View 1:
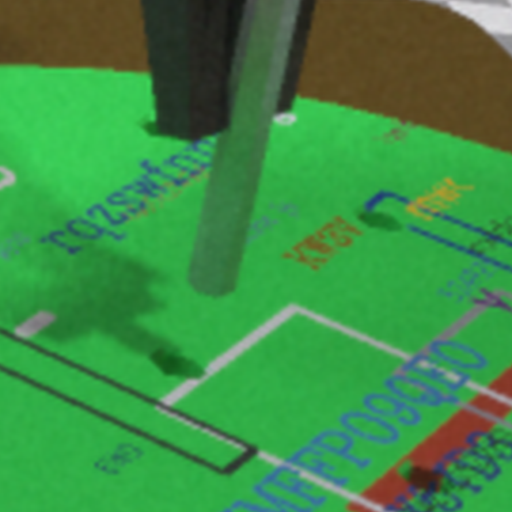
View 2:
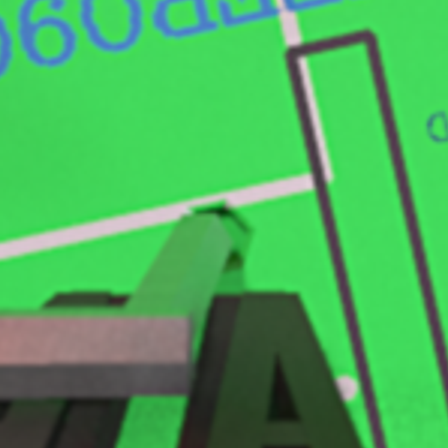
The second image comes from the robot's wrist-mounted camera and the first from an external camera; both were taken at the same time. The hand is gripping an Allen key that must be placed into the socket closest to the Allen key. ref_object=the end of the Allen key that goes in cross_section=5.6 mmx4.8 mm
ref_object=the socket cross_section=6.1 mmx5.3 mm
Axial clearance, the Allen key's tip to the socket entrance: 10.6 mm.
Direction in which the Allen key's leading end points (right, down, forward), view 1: [-0.11, 0.91, 0.40]
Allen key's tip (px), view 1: (210, 287)
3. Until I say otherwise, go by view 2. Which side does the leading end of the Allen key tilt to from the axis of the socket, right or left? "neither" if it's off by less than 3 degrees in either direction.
neither
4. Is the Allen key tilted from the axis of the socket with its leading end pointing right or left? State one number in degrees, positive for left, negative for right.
1.0
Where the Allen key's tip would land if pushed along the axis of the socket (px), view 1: (191, 367)
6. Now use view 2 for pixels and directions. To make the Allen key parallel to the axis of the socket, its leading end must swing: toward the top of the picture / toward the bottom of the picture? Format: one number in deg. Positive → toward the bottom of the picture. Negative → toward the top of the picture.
0.2
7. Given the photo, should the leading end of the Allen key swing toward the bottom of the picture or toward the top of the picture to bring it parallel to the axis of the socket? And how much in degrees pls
Down, 0.2 degrees
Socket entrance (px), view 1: (180, 363)
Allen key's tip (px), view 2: (199, 241)
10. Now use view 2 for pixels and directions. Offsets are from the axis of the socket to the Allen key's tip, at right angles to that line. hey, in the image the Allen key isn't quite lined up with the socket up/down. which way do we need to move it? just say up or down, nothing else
down
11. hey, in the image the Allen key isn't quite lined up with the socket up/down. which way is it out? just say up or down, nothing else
up
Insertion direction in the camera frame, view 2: [0.00, -0.08, 1.00]
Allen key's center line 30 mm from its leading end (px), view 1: (262, 49)
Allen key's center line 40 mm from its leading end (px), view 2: (148, 344)
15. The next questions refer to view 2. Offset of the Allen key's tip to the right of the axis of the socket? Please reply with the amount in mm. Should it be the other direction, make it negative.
0
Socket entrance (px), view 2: (214, 238)
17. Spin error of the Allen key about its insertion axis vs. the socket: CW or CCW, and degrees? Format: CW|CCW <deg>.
CW 12.7
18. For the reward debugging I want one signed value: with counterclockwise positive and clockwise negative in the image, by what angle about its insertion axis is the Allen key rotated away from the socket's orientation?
-12.7°
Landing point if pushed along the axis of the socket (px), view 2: (211, 223)
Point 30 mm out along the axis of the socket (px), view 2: (178, 300)
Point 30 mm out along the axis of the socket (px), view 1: (235, 130)
